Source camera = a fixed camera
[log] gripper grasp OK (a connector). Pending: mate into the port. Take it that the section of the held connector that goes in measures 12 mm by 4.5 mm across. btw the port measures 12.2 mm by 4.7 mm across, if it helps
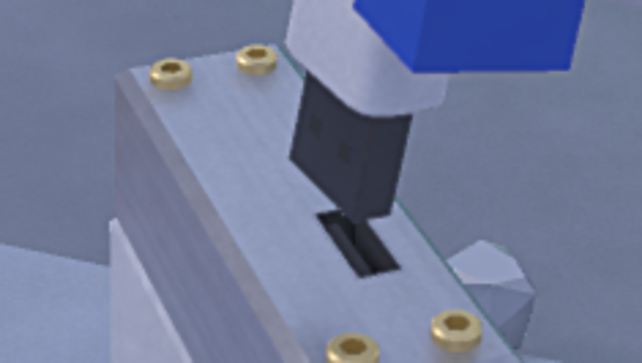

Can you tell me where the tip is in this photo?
[338, 188]
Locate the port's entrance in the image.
[357, 241]
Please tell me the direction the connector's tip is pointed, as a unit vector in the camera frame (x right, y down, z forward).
[-0.20, 0.94, 0.27]
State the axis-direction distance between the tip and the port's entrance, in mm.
10.5 mm
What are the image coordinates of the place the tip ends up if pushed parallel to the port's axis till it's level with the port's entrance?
[335, 283]
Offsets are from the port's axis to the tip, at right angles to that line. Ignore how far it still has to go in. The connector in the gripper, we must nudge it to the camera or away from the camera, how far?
Away from the camera, 7.3 mm.
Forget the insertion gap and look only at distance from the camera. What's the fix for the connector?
Move it away from the camera.
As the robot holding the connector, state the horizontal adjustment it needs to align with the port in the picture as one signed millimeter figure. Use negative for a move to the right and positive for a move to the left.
-2.0 mm
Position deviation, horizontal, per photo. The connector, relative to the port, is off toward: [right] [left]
Left
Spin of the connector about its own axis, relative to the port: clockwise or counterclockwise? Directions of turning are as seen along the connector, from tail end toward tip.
counterclockwise
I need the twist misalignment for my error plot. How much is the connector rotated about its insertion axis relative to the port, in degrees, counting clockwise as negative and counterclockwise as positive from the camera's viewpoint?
10°
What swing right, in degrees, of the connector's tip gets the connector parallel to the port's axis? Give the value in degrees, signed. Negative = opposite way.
9
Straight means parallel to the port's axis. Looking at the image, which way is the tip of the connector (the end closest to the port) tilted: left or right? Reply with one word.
left
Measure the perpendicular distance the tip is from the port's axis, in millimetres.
7.6 mm
